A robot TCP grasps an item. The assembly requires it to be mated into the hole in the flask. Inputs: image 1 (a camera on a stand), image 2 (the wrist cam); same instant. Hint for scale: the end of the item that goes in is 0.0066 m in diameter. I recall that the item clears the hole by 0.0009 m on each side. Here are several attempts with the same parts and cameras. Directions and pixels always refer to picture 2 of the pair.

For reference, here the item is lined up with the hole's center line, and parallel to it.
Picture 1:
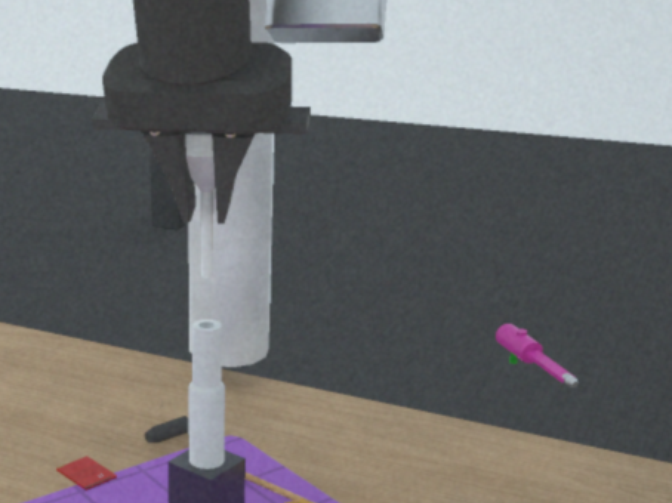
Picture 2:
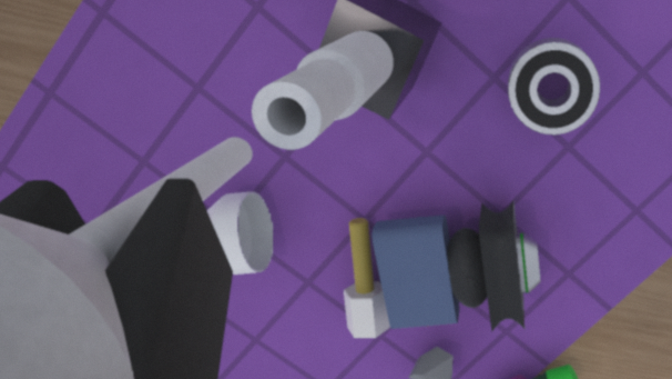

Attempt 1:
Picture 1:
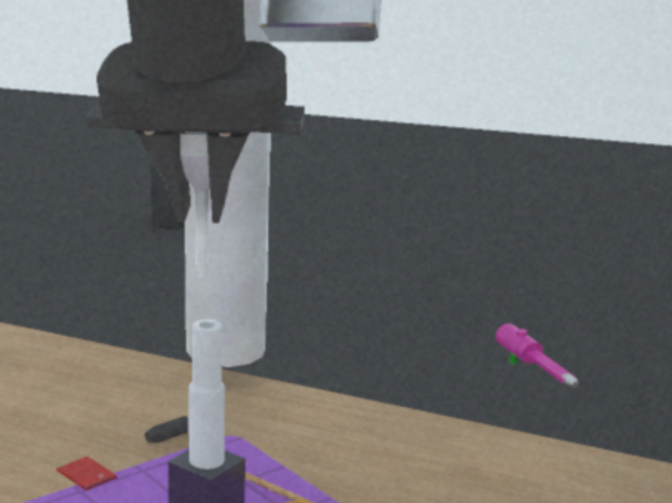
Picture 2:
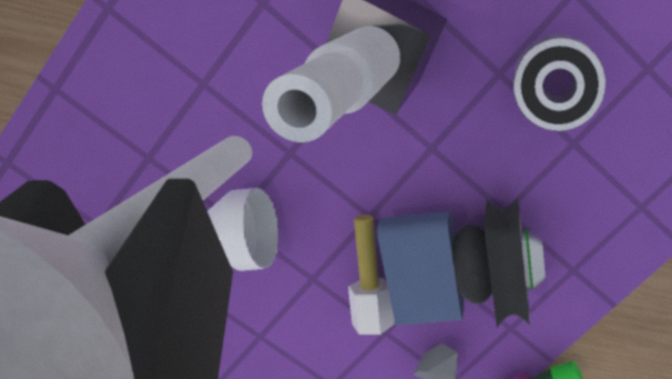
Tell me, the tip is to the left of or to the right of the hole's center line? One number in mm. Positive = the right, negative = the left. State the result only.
-2.2
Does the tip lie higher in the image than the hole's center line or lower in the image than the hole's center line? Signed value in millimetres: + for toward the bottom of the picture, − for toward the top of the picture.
1.2
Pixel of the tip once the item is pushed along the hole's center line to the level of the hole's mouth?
(287, 114)
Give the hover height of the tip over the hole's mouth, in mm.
27.2

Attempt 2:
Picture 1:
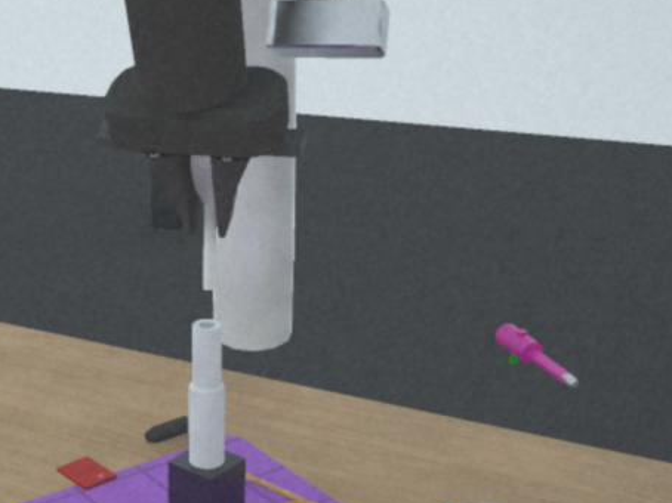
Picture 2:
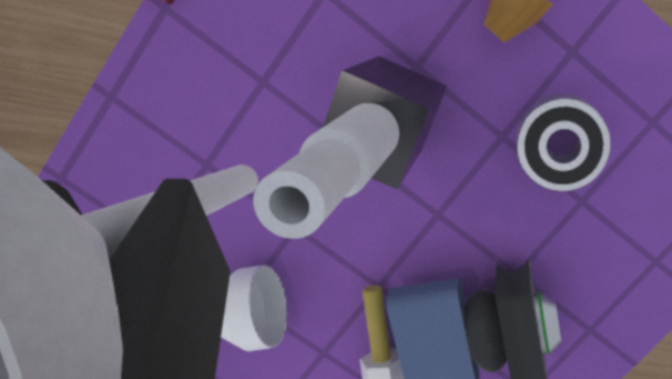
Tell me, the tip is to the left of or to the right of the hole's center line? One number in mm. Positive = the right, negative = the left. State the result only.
-1.7
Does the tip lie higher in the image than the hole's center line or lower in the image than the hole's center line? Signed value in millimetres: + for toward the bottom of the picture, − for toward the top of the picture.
-9.8
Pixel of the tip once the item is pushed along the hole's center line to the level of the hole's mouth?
(274, 158)
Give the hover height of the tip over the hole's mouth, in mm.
15.8

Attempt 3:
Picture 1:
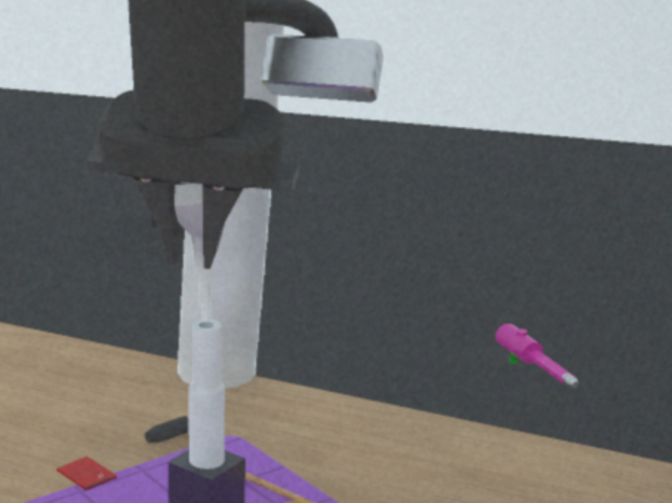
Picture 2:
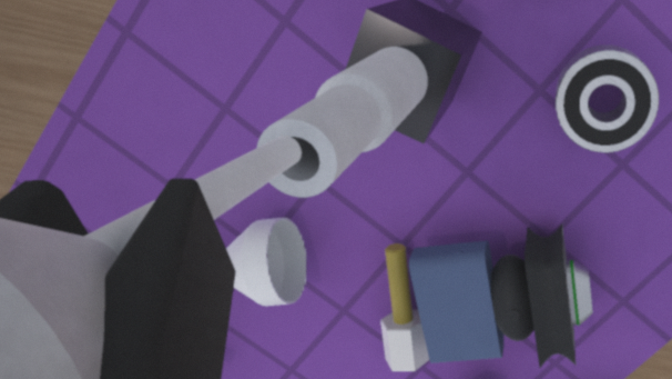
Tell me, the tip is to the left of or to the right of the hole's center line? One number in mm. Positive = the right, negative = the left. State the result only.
-0.3
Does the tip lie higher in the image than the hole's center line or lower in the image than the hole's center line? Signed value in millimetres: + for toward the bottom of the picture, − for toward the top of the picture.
-2.5
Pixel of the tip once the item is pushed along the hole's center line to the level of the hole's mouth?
(293, 145)
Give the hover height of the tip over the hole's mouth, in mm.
2.8

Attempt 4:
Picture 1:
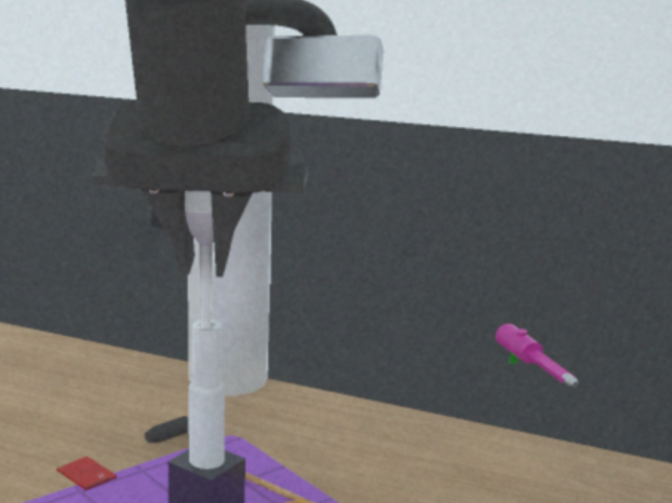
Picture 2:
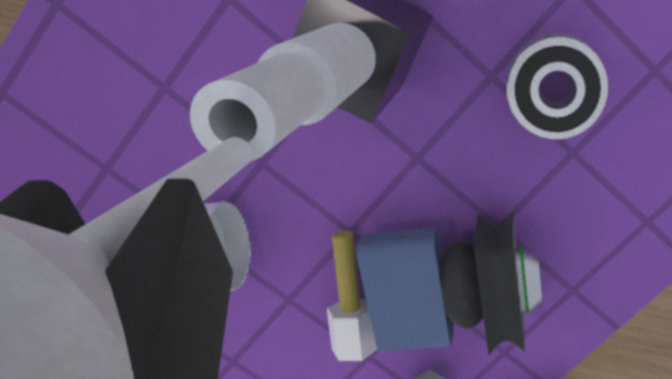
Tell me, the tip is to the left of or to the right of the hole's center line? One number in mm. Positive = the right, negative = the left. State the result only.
0.4
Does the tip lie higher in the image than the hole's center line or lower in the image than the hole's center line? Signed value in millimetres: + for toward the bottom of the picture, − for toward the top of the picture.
4.9
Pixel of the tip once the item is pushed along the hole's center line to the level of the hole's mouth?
(240, 149)
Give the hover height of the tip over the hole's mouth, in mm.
1.4

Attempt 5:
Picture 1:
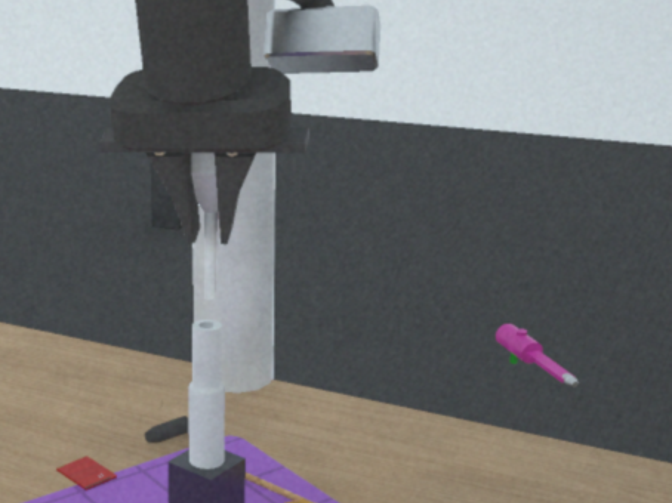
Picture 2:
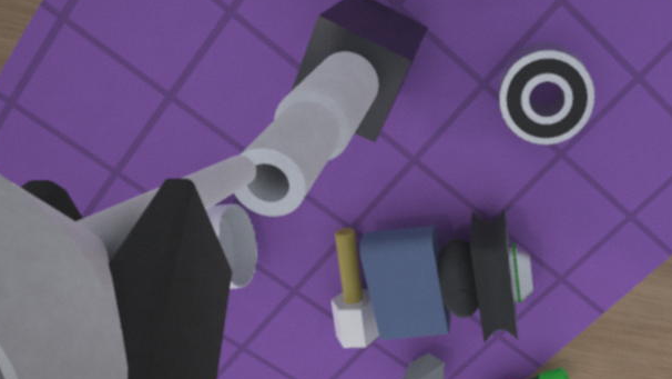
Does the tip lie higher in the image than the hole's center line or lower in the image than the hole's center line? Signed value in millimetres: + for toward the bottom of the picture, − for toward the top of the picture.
-7.4
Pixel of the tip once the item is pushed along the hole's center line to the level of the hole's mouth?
(262, 147)
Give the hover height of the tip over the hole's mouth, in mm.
11.3
